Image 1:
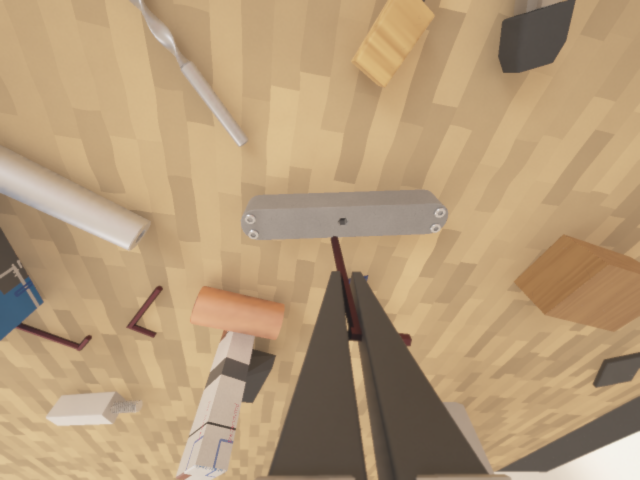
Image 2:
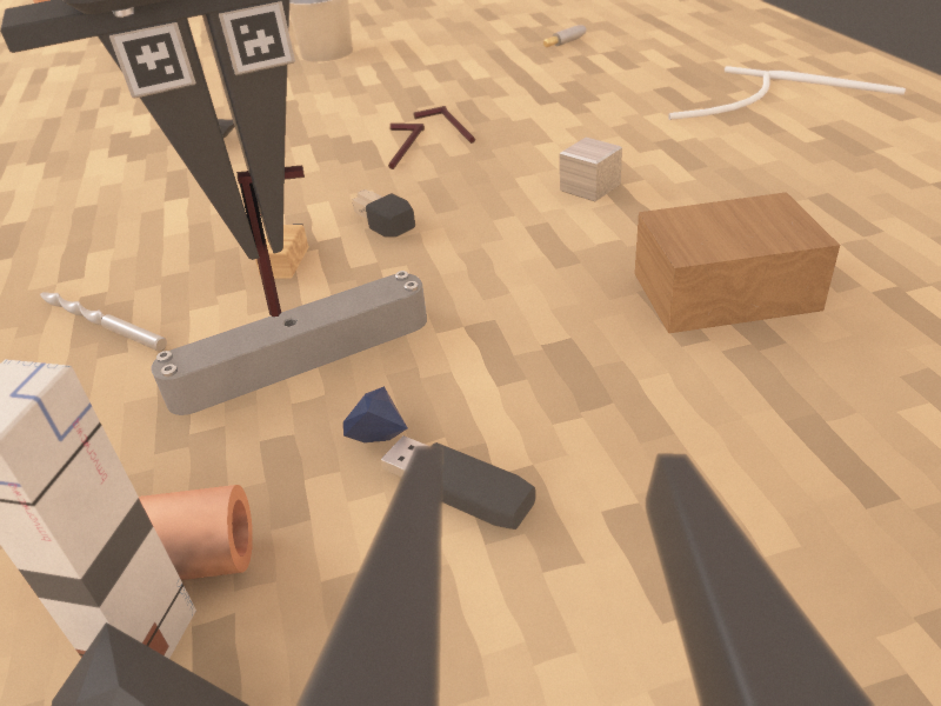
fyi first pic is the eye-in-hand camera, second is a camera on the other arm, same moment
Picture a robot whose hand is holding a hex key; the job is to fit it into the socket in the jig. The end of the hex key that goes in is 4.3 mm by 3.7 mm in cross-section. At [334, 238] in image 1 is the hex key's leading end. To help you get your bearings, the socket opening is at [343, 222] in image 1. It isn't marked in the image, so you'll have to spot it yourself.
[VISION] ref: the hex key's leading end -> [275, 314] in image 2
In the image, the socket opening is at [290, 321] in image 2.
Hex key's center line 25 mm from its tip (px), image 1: [342, 274]
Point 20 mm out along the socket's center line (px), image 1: [348, 245]
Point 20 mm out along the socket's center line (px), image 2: [277, 275]
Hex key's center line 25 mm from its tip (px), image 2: [261, 252]
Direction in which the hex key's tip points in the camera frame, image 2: [0.03, 0.79, 0.61]
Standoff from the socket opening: 8.1 mm
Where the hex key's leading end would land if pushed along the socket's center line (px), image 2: [280, 332]
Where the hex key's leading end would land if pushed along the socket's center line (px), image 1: [333, 229]
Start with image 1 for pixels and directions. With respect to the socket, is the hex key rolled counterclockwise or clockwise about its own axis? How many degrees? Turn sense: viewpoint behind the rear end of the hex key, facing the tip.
Can't tell exactly from this view: somewhere between 43 degrees clockwise and 11 degrees clockwise. A closer look or another angle would help.
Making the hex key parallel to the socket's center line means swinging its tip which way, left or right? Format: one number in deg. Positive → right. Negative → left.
3
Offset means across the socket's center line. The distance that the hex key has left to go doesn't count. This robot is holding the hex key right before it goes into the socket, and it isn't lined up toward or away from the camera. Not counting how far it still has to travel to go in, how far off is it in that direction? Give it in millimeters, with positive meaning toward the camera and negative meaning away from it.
-3.5 mm
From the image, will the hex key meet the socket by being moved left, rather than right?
No
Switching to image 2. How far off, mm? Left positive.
4.2 mm
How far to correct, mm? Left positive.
-4.2 mm
